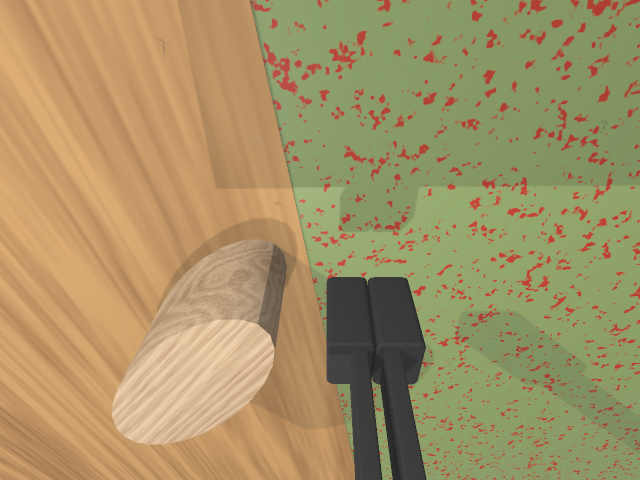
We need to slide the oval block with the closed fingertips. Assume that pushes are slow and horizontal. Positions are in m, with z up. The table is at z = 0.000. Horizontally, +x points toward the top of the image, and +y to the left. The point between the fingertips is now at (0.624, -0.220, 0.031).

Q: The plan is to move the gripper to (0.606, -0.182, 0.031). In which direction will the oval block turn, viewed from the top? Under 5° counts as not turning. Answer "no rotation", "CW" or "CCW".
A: CCW
